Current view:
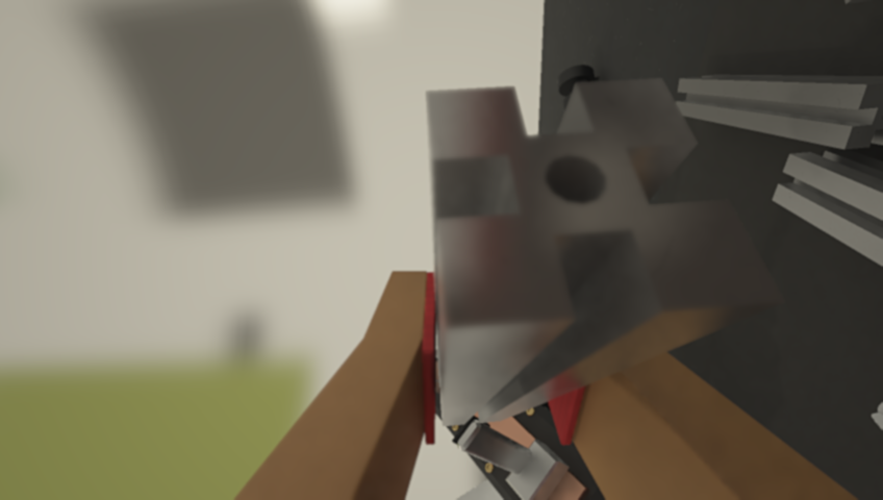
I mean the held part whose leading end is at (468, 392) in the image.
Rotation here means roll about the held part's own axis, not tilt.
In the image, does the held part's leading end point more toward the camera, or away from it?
away

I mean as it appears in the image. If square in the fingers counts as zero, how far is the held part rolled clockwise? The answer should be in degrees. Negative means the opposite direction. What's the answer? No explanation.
-5
